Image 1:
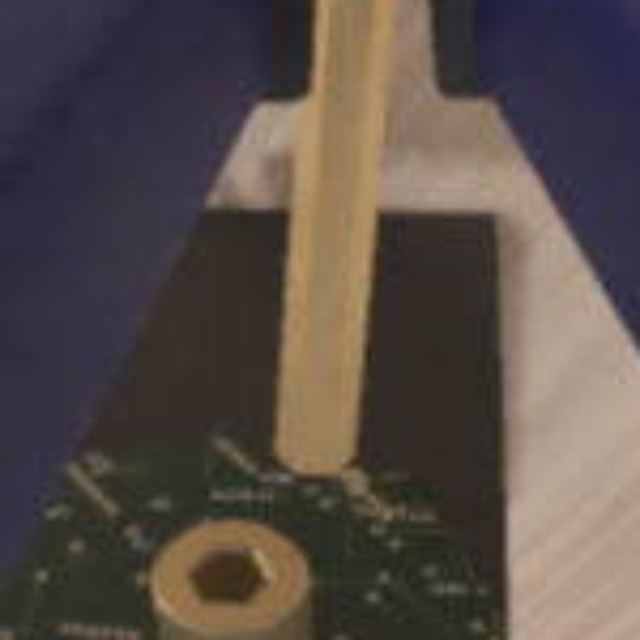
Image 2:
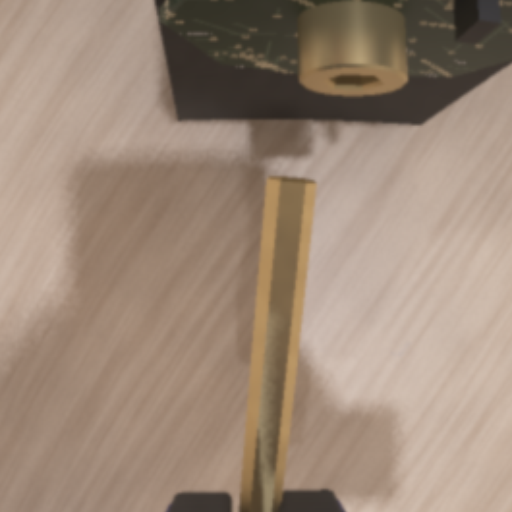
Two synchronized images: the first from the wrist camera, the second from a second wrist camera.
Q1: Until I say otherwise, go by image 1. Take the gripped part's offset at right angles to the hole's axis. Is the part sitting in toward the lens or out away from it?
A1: out

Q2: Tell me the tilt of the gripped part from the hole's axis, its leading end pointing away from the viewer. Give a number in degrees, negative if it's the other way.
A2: -12

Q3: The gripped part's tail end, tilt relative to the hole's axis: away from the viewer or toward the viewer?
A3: Away

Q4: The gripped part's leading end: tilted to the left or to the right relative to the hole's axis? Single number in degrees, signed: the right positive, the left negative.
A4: -7
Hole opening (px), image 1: (229, 574)
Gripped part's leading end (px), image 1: (313, 458)
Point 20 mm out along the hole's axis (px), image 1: (209, 415)
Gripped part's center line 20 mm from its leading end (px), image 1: (331, 244)
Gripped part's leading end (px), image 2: (292, 177)
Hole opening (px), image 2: (353, 82)
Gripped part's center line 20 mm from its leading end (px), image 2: (277, 329)
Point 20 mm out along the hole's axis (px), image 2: (357, 240)
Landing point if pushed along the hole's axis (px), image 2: (290, 87)
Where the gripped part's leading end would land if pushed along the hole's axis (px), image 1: (319, 549)

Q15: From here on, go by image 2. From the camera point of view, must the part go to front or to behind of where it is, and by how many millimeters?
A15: To front, 2 mm

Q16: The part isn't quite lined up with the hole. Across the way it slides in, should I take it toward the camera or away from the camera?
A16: toward
